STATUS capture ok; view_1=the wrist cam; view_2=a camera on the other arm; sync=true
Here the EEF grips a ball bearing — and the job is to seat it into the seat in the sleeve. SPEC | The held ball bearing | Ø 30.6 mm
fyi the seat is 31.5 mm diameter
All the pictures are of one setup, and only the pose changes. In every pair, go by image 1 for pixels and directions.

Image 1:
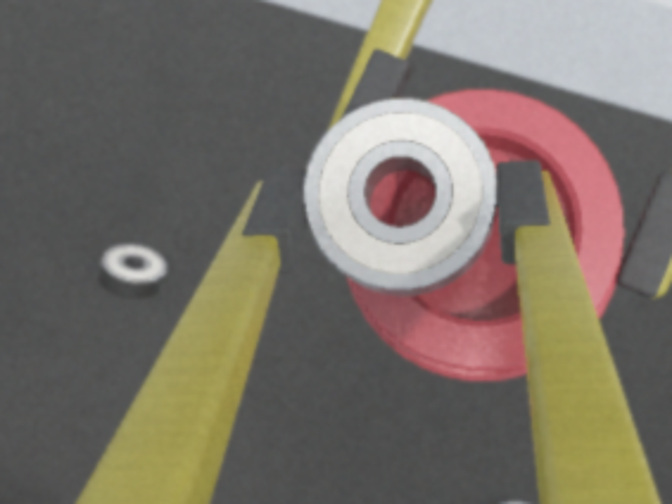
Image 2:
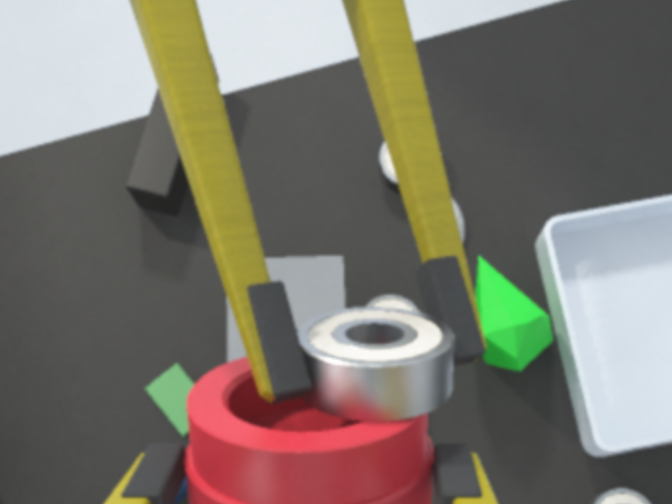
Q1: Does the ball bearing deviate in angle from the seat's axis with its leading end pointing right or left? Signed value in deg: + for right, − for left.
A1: 0.0

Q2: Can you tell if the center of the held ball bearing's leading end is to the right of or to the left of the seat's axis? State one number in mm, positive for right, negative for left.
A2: -13

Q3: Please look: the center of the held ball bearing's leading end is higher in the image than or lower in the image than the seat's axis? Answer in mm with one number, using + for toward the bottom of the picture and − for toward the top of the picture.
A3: -3
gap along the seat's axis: 0 mm

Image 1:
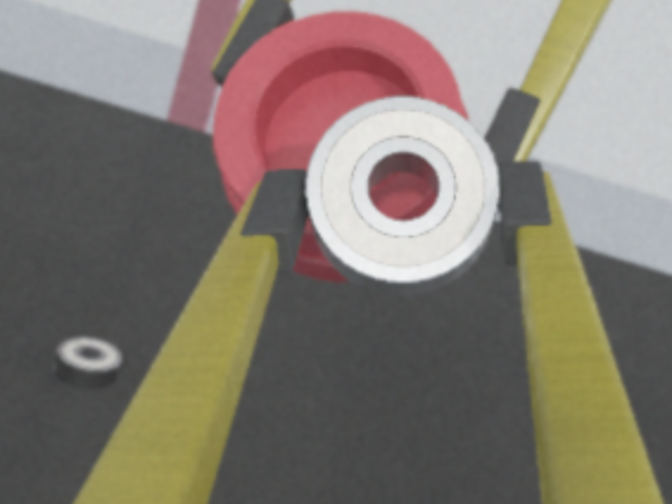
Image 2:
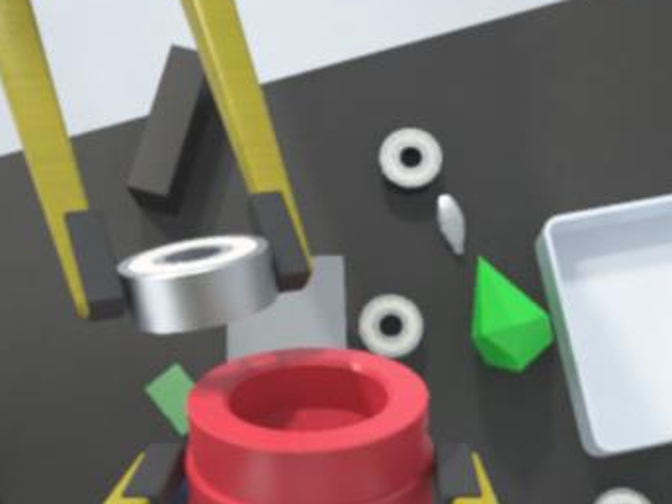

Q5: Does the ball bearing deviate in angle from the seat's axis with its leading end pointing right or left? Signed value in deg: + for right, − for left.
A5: -4.2

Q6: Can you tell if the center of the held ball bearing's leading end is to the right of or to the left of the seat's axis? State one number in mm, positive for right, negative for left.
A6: 7

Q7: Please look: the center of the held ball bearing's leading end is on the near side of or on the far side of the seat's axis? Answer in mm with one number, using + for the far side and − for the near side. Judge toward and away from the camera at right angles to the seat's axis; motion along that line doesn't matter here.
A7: -26
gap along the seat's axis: 12 mm

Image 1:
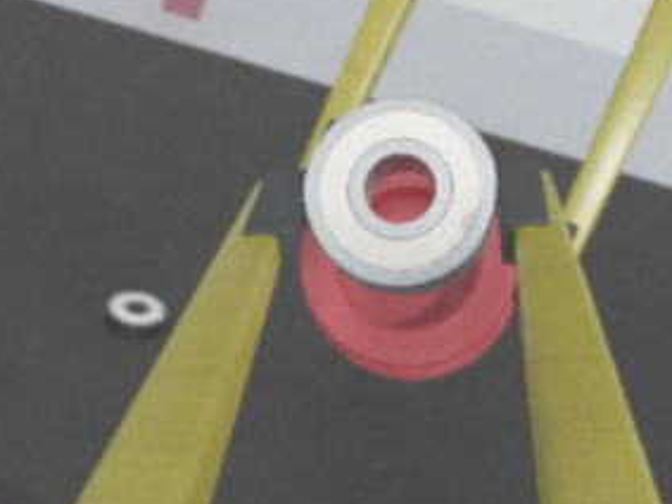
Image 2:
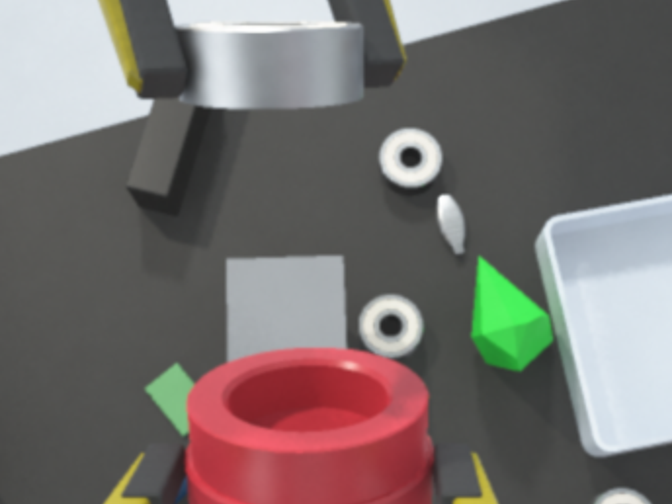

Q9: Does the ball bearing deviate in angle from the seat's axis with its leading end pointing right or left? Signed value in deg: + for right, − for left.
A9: 0.0

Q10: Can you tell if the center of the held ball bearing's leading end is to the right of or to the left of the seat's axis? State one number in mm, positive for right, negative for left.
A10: 4

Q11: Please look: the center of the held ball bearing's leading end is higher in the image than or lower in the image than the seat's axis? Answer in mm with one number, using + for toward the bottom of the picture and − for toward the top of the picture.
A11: 2
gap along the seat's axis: 55 mm

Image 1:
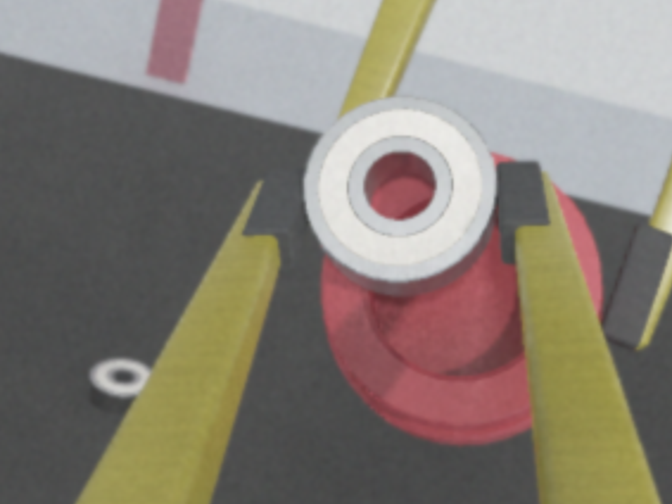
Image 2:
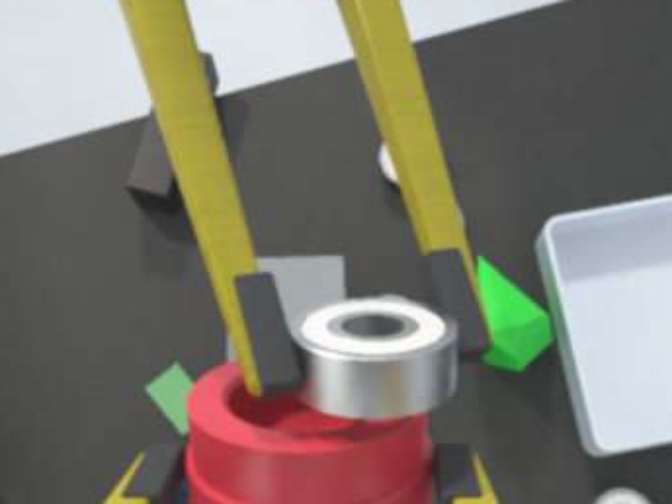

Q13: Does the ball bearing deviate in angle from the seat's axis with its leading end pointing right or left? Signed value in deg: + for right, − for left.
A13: 0.0

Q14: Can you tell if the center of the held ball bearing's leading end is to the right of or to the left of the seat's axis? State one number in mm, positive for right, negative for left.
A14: -9

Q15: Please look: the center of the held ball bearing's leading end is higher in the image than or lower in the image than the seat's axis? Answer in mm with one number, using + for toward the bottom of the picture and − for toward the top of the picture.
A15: -11
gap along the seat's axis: 6 mm
